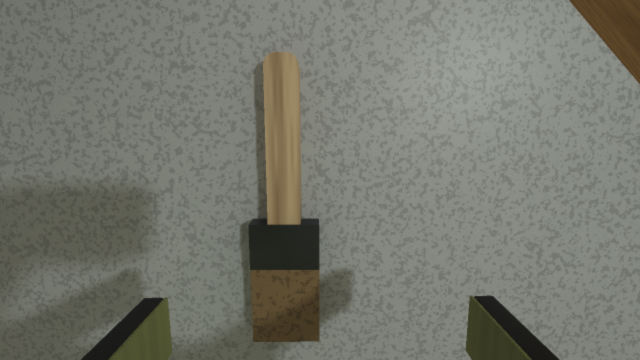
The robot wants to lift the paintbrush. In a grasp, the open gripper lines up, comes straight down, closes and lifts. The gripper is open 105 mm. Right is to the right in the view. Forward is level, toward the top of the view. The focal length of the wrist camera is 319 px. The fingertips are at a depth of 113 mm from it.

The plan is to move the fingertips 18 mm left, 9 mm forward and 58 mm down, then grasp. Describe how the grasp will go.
The fingers miss it, and close on air.
